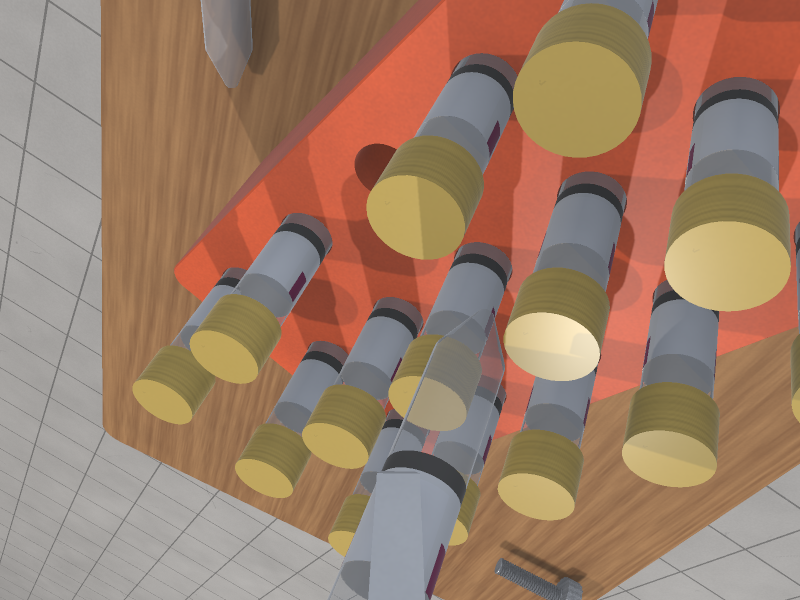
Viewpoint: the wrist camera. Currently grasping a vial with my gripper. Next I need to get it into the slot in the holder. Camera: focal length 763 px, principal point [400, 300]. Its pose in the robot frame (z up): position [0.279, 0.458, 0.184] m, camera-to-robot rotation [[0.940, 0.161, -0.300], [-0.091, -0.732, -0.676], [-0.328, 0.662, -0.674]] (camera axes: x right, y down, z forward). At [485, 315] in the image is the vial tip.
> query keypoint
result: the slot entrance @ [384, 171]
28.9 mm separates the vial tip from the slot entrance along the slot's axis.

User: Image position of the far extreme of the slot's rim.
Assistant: [375, 193]

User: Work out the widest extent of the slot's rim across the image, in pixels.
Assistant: 64

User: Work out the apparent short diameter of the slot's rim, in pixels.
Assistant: 49

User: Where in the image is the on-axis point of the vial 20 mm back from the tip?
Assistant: [455, 395]

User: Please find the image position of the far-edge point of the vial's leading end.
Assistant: [482, 320]

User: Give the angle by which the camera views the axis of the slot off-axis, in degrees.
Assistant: 39.9

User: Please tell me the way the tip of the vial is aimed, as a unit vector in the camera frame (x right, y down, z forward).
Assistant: [0.33, -0.66, 0.67]

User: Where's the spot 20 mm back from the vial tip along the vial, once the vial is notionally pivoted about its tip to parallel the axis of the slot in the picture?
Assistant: [455, 395]

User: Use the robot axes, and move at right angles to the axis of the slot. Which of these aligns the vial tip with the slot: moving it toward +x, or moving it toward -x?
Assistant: -x

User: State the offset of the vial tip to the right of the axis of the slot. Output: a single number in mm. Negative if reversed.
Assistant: 31.0

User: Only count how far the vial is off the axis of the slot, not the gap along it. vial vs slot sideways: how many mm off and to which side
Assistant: 31.0 mm, right

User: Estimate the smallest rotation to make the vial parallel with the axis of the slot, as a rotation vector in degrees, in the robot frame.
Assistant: [0, 0, 0]

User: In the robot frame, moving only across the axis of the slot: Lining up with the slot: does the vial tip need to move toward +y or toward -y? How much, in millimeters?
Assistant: 9.1 mm +y

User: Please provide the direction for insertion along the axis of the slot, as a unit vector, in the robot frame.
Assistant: [0.00, 0.00, -1.00]

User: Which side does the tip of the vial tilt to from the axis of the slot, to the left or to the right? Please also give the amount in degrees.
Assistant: 0.0°

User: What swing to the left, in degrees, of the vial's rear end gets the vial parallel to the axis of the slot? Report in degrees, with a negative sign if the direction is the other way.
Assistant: 0.0

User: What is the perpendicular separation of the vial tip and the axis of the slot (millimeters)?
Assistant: 31.2
